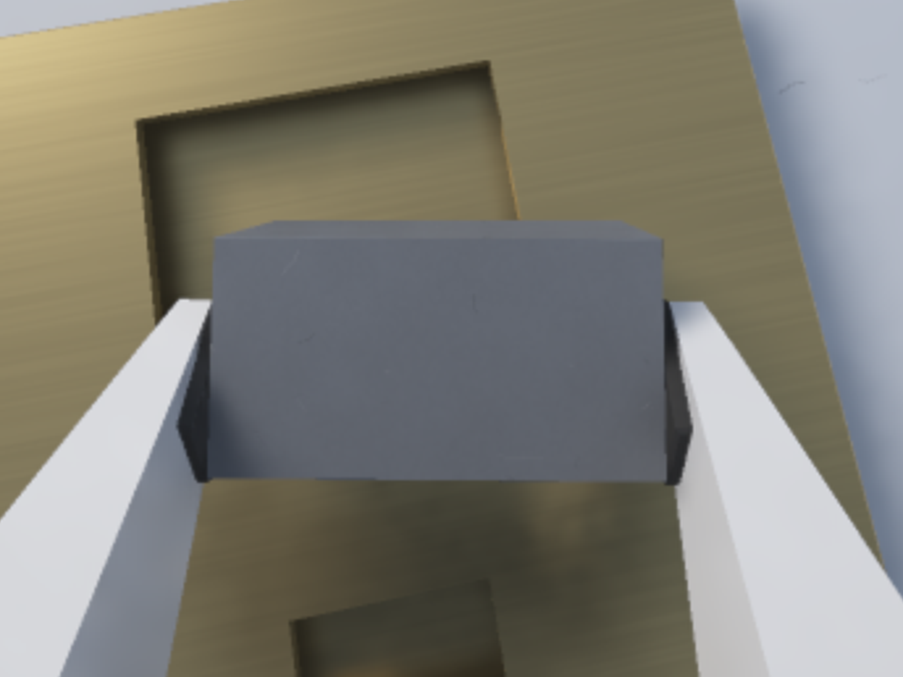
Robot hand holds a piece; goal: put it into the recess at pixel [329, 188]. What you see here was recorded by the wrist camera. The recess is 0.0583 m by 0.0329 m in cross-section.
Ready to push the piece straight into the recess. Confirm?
Not yet. Tilt the piece's tail end 3 deg to the right and 8 deg toward the top of the picture, pivoting on its leading end. Roll it 10 deg anticlockwise, as seen from its tail end. Move the piece 19.0 mm to the left and 18.9 mm toward the top of the picture. Then slide it straight in.
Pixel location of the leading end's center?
[448, 311]
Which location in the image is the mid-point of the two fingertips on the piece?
[441, 326]
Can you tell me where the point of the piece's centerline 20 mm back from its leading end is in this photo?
[442, 336]
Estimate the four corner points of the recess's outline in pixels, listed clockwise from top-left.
[134, 119], [489, 59], [528, 258], [155, 328]
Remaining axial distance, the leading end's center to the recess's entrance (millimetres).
Hard to tell when looking along the axis: about 0 to 9 mm. A look from the side would settle it.
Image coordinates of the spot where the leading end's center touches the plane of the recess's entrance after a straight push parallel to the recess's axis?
[448, 311]
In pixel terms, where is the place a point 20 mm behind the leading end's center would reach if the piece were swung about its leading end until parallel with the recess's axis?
[450, 313]
